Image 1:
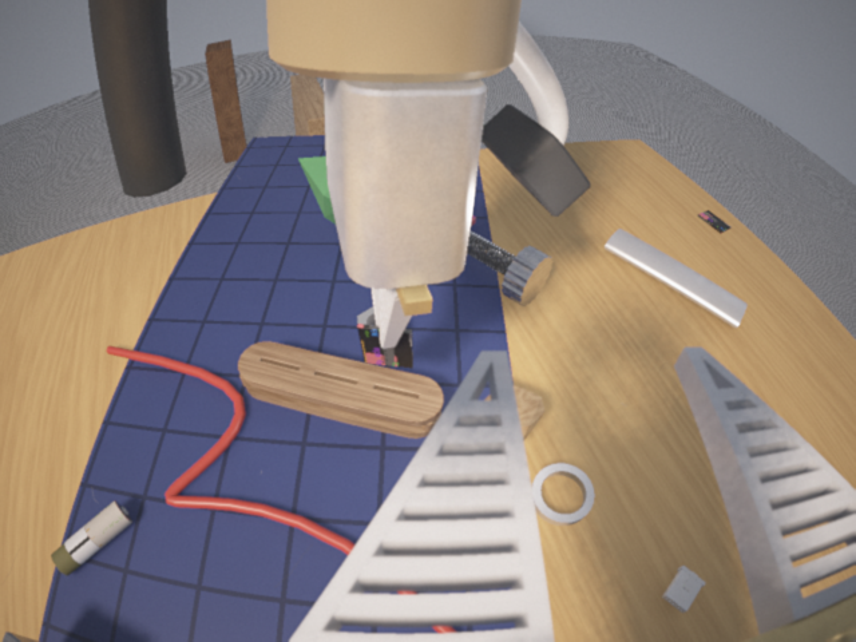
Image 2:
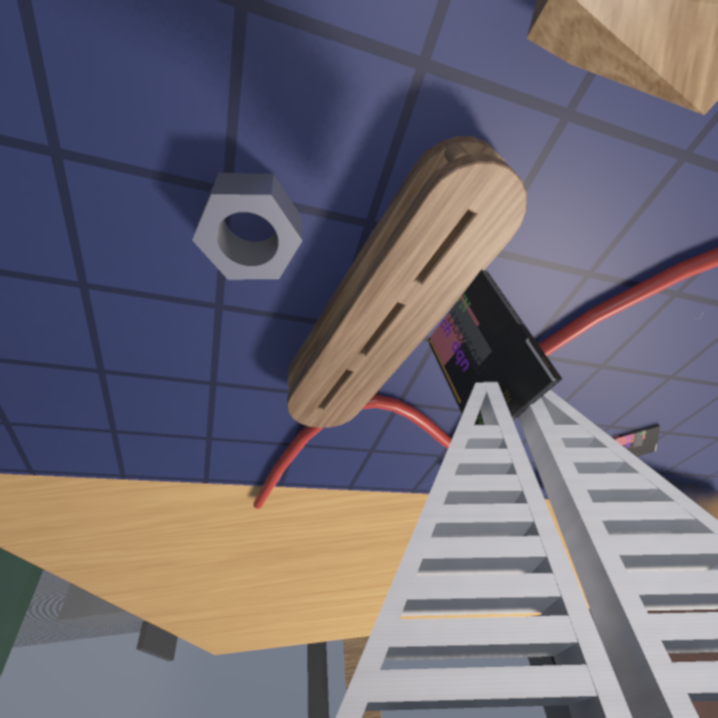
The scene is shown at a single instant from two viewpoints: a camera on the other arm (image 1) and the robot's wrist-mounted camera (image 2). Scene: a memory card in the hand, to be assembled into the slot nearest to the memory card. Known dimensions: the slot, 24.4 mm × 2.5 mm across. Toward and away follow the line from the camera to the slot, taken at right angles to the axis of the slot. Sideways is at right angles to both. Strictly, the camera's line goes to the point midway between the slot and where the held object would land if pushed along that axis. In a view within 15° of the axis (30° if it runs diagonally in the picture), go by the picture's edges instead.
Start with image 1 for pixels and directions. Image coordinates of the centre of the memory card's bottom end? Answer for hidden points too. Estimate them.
(388, 363)

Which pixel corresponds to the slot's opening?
(396, 390)

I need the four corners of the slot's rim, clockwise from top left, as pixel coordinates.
(374, 384), (419, 394), (418, 397), (373, 387)

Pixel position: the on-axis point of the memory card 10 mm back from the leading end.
(387, 353)

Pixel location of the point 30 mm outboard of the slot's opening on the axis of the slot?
(395, 355)

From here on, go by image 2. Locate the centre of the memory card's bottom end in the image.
(455, 307)

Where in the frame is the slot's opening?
(443, 249)

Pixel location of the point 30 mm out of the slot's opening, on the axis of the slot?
(475, 319)

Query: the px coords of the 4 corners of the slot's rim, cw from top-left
(468, 210), (475, 214), (421, 283), (414, 280)

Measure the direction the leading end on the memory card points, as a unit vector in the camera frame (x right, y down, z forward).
[-0.23, -0.75, 0.62]

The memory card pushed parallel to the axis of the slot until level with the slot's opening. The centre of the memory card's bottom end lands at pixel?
(434, 259)

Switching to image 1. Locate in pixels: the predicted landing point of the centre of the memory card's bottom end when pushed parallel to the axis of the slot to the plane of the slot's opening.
(389, 389)

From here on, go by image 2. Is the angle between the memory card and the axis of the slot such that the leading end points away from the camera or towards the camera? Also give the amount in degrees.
8° towards

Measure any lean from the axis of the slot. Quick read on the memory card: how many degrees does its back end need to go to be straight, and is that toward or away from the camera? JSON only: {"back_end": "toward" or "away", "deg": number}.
{"back_end": "toward", "deg": 8}

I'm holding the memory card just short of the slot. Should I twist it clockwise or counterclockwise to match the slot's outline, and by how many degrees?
Clockwise, 6 degrees.

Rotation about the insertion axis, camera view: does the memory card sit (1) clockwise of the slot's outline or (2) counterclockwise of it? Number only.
2

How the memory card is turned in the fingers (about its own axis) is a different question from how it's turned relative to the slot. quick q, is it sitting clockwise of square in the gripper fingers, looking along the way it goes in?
yes

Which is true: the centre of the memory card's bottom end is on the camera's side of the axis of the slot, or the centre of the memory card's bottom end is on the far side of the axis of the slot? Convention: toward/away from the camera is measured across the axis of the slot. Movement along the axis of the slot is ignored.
far side

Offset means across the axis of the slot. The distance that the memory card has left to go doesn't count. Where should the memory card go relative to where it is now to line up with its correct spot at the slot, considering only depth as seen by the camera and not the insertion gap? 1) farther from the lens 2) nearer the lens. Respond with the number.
2

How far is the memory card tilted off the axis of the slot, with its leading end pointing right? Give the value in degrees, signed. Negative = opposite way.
-5

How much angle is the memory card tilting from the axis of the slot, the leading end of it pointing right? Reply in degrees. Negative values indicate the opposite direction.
-5

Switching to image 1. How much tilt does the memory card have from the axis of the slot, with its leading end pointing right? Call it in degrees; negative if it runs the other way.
+3

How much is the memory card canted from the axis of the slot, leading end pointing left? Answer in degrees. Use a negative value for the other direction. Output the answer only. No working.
-3

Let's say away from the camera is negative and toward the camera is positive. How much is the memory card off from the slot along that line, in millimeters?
-1.2 mm

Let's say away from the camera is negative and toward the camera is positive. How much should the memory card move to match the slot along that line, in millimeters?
+1.2 mm
